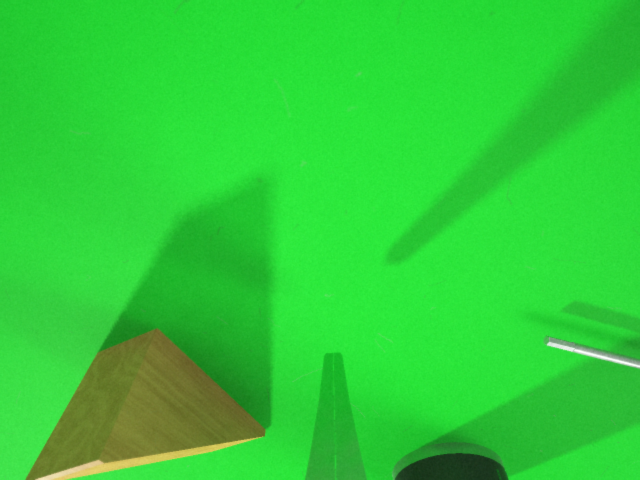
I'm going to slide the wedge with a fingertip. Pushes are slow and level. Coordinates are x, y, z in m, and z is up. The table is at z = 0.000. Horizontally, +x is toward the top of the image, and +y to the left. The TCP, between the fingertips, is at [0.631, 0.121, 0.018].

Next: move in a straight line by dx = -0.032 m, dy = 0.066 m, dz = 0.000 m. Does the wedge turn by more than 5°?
Yes
